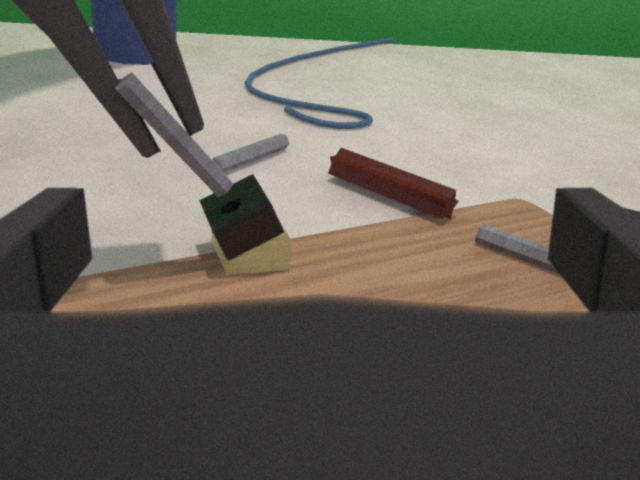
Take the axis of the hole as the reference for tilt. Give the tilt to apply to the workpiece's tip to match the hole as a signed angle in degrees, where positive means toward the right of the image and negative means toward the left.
-15°
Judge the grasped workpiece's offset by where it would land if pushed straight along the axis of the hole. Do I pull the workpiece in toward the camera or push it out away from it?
Pull it in toward the camera, 1 mm.
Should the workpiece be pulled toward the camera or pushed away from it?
pulled
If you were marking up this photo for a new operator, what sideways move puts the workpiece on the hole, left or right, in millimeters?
Left, 1 mm
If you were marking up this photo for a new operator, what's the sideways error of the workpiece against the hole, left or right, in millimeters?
Right, 1 mm
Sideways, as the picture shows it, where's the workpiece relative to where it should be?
Too far right
